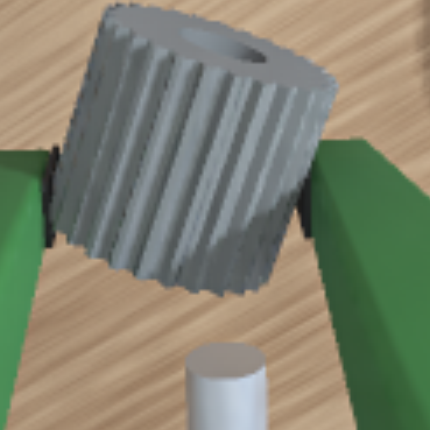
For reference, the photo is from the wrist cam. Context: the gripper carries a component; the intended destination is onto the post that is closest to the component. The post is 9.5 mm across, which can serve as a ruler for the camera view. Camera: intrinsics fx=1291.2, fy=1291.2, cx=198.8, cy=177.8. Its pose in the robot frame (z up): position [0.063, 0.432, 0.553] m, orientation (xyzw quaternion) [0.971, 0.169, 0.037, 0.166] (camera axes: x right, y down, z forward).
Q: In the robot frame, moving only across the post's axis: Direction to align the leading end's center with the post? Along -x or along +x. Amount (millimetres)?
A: +x, 6.6 mm

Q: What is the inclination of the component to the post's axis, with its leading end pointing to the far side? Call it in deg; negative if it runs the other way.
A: -2

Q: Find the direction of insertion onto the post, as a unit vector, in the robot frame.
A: [0.37, -0.93, 0.00]

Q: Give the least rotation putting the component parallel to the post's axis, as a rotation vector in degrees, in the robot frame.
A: [1, 1, 20]

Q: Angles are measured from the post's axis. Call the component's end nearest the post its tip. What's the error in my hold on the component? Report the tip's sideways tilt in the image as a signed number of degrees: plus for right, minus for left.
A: -20°

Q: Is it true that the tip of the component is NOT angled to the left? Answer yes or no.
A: no

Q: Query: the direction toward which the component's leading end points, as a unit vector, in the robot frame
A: [0.04, -1.00, 0.03]

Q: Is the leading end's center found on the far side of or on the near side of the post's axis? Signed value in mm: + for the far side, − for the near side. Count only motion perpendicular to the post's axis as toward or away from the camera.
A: 0.2

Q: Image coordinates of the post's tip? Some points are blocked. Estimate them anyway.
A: (225, 360)

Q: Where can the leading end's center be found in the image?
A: (158, 239)

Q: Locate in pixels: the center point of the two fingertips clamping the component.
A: (177, 170)

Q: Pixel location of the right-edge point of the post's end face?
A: (266, 358)

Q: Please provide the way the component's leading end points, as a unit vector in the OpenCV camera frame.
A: [-0.31, 0.91, 0.29]

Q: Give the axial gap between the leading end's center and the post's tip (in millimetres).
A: 15.2 mm

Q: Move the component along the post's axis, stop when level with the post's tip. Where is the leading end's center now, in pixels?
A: (163, 361)

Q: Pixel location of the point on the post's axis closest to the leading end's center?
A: (222, 238)
